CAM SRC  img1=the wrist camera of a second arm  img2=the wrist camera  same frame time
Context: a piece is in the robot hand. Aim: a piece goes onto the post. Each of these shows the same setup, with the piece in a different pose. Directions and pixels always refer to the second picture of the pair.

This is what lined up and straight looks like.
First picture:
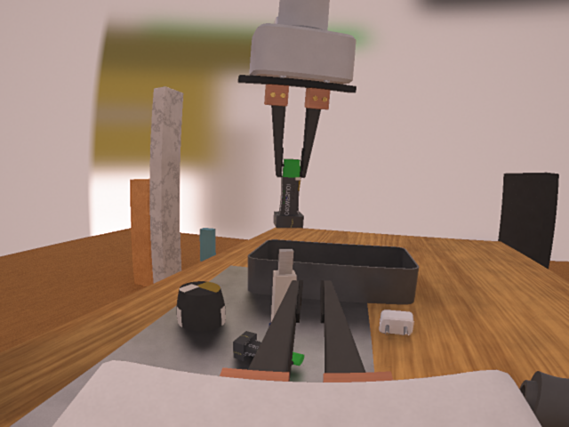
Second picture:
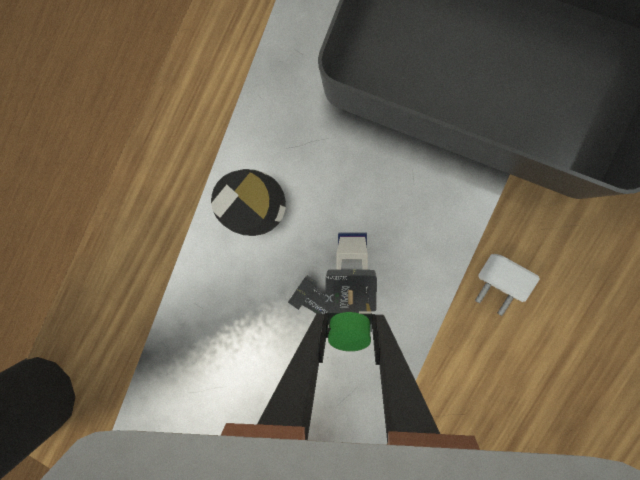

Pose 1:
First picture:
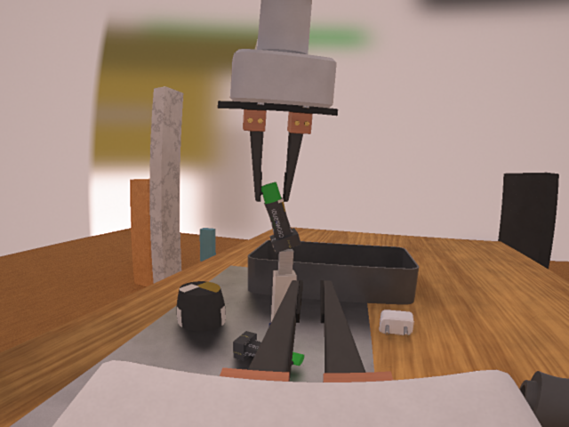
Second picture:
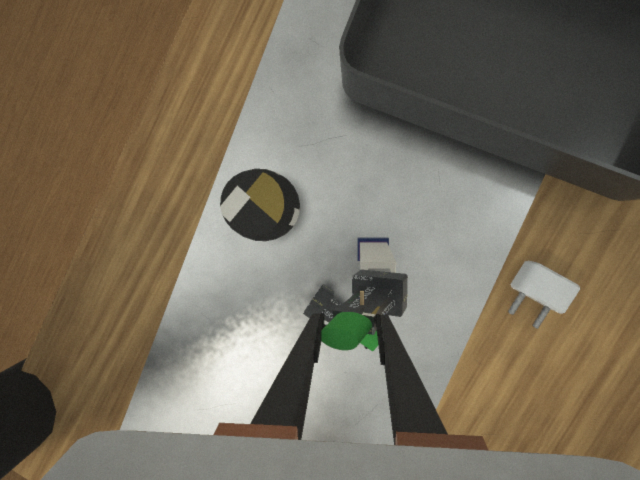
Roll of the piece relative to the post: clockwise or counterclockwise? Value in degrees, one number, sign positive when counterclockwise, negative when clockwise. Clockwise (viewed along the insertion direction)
0
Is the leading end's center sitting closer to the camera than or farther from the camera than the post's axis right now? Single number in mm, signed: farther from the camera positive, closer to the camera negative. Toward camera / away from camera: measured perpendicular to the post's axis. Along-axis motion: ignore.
0.0
